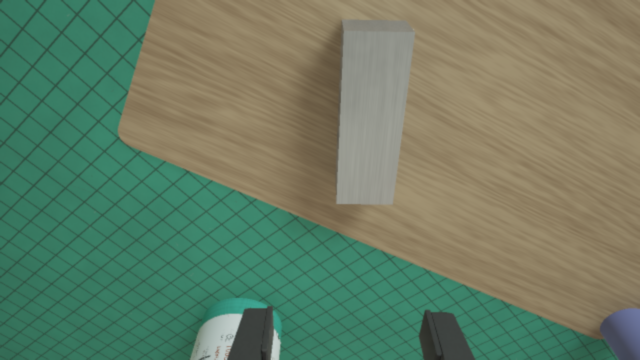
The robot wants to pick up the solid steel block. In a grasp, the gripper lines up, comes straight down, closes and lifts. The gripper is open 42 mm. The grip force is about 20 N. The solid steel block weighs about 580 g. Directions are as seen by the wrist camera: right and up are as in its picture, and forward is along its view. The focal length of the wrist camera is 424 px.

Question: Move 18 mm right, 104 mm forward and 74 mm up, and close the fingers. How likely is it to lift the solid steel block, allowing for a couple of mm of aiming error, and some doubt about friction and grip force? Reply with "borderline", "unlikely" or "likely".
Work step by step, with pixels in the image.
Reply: Open fingertips: (329, 114) and (409, 116)
Their height above the table: 12 mm
Way in: clear.
The fingers overlap it by 12 mm from their tips.
Width at the pads: 31 mm
Once gripped, the pads press on it head-on.
Weight: about 580 g
Center of mass: (368, 118), 2 mm horizontally from the middle of where it's gripped
The pads can hold that.
Answer: likely
